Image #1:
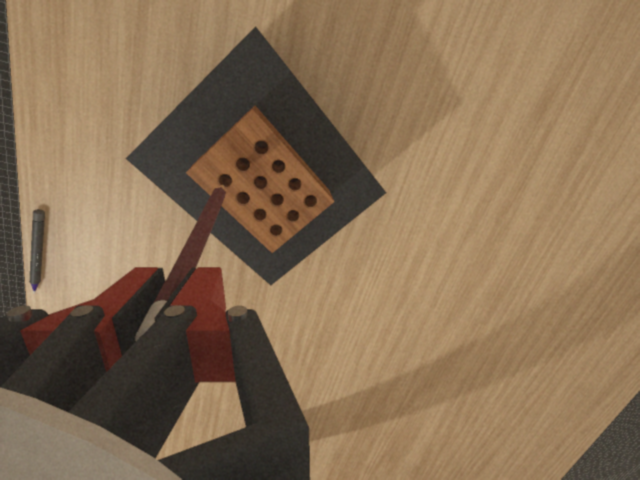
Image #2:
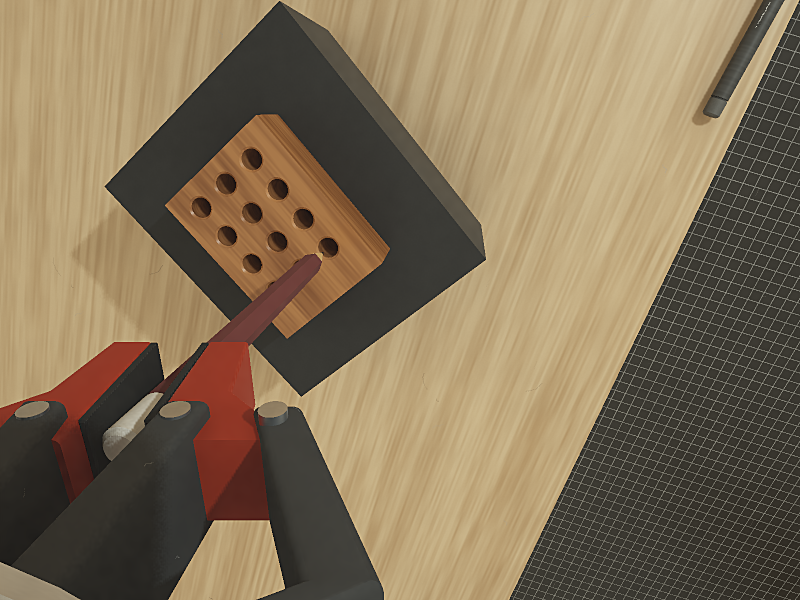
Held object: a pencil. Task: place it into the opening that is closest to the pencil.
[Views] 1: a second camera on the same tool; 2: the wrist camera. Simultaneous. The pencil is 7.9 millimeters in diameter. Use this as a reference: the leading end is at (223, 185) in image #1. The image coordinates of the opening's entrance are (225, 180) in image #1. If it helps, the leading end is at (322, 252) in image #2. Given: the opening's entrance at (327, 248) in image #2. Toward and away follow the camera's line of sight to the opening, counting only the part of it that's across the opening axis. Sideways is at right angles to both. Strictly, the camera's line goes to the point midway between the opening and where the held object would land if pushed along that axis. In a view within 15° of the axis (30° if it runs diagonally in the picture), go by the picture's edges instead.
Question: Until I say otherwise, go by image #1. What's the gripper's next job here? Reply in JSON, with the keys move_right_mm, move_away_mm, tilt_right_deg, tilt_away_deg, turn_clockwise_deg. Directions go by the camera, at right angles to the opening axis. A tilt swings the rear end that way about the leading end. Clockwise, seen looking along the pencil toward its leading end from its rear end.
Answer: {"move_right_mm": -0.1, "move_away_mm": -0.2, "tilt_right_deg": 0, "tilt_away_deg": 0, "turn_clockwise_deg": 0}
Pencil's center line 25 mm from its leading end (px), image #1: (217, 198)
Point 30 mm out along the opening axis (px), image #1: (218, 195)
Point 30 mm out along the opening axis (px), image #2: (308, 267)
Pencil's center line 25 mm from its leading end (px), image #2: (305, 269)
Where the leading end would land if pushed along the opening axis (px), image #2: (327, 247)
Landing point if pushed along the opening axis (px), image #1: (225, 181)
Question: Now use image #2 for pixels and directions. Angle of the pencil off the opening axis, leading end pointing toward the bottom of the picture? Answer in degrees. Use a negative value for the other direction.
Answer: 0.2
